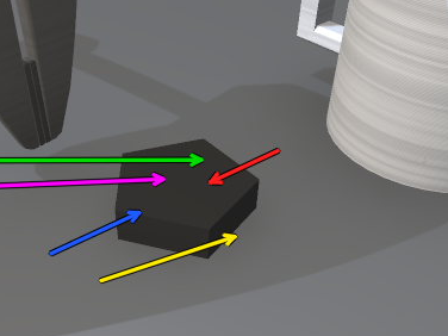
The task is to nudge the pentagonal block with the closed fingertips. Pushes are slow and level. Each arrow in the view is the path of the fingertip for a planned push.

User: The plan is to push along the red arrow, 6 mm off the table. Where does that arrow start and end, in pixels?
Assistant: From (278, 150) to (210, 182)

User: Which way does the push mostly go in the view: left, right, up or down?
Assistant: left

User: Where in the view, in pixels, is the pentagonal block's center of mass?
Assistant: (182, 194)

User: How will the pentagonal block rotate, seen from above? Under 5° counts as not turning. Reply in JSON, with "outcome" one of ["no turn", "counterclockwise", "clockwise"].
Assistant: {"outcome": "no turn"}
